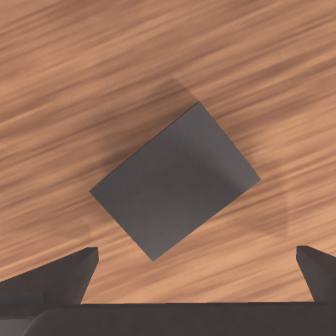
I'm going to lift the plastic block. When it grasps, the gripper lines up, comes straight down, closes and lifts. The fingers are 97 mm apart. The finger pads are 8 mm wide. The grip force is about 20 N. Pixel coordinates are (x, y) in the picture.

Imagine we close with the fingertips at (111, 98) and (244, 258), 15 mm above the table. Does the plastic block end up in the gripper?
Yes.
